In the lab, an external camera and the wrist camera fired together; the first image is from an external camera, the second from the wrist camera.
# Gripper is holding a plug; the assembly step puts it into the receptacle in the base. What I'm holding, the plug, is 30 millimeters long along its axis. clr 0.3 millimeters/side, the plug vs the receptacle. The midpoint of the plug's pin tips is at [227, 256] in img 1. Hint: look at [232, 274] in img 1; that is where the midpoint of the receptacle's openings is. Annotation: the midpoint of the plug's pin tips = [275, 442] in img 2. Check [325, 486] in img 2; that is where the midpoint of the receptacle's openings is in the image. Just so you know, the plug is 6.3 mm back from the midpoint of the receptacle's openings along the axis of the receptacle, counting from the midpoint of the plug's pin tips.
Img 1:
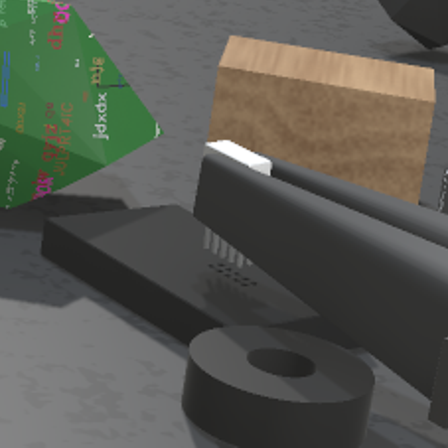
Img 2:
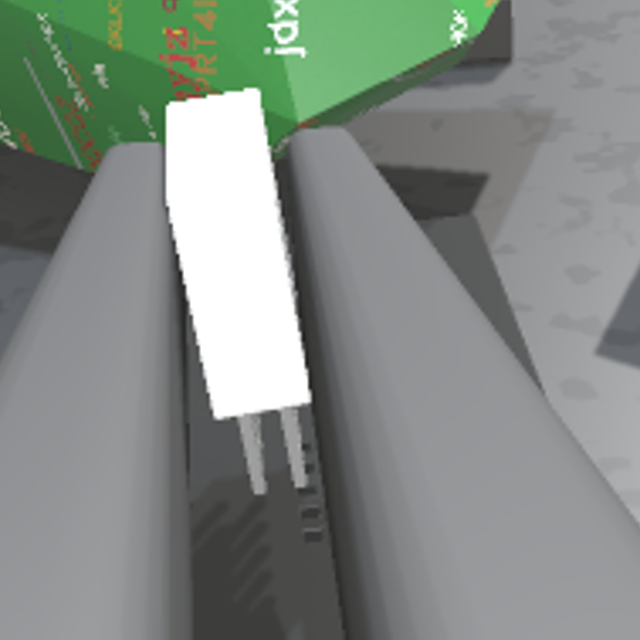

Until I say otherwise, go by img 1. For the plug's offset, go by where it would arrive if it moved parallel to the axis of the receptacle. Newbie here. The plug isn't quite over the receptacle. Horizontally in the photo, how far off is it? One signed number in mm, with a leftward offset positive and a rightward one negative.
+2.0 mm
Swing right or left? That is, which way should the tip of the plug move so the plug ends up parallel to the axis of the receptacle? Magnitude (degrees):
3° left
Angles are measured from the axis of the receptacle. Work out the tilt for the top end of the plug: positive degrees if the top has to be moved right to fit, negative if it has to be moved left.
+3°
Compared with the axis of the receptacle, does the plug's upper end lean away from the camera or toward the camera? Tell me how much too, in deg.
3° toward
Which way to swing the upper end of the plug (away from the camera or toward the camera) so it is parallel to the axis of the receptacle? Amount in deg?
3° away
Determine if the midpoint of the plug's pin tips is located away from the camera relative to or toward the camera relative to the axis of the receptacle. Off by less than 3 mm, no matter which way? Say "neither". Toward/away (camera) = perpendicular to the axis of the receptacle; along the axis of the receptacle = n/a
toward
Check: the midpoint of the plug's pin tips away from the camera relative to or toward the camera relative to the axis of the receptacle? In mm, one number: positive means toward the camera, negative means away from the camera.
+3.7
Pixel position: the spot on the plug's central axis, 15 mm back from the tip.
[232, 204]
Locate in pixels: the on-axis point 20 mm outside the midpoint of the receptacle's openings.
[242, 205]
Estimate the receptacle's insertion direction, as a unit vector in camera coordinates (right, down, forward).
[-0.13, 0.98, 0.17]
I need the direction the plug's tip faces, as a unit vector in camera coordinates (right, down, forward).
[-0.07, 0.98, 0.21]
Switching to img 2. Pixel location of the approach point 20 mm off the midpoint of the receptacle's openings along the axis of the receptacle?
[305, 294]
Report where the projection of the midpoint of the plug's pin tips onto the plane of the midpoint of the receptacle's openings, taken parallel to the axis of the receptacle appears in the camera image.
[282, 500]
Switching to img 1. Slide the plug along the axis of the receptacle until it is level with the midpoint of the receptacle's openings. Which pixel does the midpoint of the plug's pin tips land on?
[224, 278]
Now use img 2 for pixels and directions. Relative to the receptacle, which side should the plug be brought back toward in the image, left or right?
Right
